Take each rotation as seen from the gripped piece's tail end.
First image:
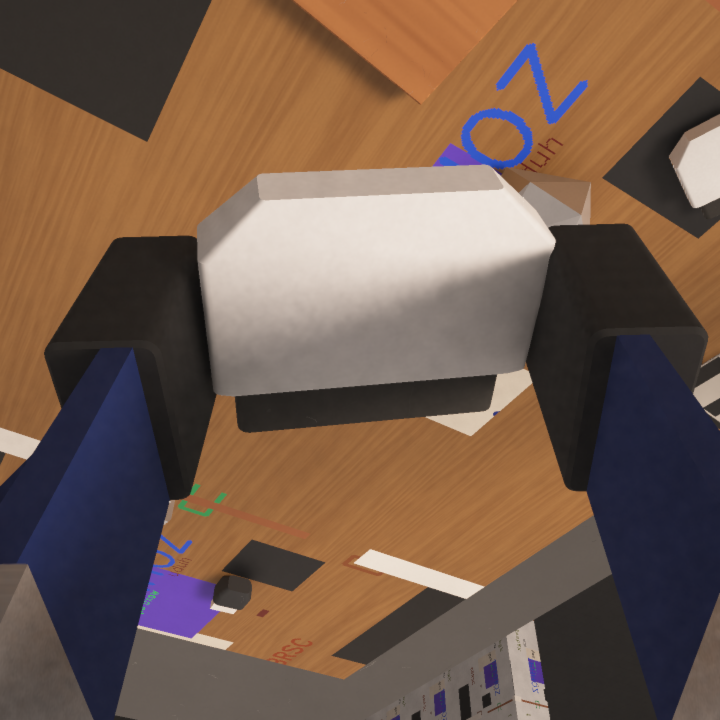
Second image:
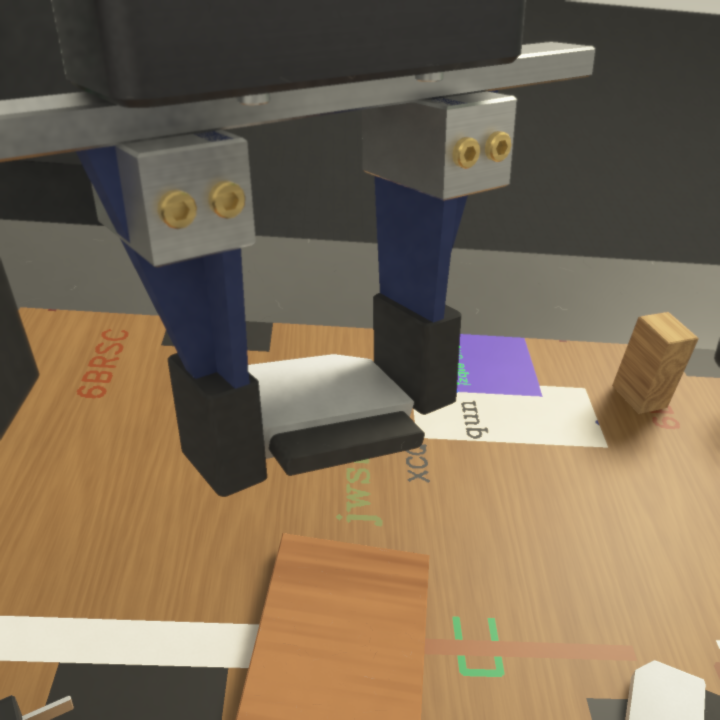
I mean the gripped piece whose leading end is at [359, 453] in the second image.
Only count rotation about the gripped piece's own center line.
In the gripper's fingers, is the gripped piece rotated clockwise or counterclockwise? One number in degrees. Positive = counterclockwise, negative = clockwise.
9
